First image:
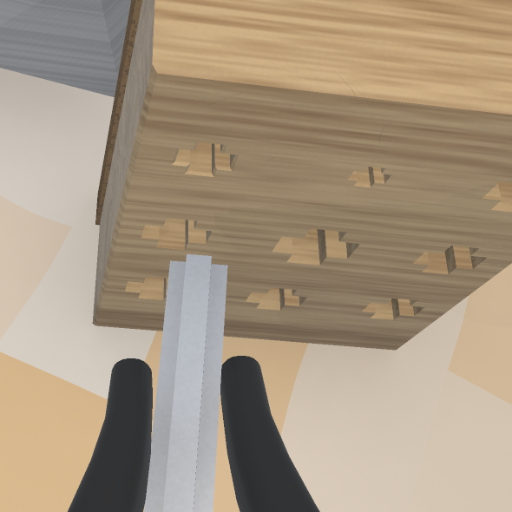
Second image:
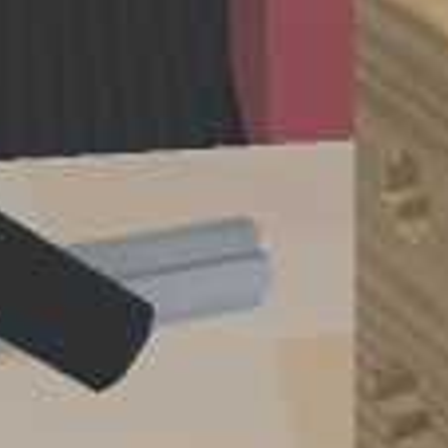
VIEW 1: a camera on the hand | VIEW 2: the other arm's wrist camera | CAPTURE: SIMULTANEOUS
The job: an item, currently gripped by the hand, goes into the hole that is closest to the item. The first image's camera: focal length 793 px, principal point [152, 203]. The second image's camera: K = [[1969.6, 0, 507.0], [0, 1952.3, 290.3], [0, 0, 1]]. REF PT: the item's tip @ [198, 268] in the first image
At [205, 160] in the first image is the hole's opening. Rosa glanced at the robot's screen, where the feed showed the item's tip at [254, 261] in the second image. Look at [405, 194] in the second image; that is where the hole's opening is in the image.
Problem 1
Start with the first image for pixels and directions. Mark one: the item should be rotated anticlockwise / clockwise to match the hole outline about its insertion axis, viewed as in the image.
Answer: clockwise
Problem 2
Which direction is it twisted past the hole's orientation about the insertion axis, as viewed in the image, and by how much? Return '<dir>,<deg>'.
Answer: counterclockwise,11
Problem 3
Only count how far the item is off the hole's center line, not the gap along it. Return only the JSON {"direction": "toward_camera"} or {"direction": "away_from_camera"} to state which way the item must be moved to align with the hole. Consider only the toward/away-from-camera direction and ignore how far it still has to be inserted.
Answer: {"direction": "toward_camera"}
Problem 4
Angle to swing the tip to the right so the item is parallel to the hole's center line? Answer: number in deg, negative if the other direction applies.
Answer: -4
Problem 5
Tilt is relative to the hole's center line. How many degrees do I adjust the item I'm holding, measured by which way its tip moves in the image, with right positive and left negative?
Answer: -4°
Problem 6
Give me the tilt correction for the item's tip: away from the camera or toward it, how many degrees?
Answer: Toward the camera, 4°
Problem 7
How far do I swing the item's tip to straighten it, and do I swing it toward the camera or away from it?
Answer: 4°, toward the camera
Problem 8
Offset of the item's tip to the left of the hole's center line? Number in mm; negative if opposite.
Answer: 1.2
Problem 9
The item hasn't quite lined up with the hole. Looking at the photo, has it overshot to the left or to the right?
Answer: It has overshot to the left.
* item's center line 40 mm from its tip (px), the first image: [181, 481]
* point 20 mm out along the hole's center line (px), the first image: [205, 249]
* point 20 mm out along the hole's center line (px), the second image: [269, 230]
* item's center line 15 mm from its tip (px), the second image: [141, 281]
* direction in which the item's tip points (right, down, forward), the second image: [0.87, -0.17, 0.46]
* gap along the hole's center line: 22.2 mm
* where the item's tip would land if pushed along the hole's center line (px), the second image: [403, 221]
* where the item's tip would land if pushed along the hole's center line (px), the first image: [199, 170]
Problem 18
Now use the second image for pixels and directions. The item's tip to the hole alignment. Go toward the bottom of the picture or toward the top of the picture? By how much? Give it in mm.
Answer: up, 3.4 mm
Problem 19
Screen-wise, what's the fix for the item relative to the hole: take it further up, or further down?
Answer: Take it further up on the screen.
